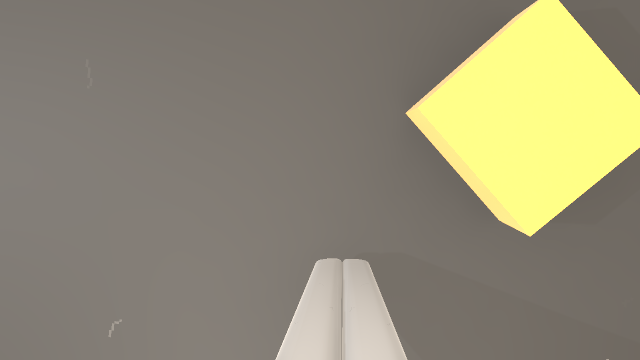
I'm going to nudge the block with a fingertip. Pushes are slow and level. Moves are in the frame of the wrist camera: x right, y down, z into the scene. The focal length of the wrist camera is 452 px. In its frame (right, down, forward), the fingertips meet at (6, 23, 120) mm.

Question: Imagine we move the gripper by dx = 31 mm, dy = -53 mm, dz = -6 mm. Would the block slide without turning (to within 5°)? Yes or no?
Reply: No

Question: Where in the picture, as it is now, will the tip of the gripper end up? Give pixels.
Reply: (467, 61)

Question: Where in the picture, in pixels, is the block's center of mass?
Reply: (521, 118)

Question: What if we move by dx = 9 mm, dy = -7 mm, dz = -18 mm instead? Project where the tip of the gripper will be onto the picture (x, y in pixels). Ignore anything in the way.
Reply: (386, 248)

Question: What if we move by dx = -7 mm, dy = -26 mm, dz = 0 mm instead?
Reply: (315, 169)
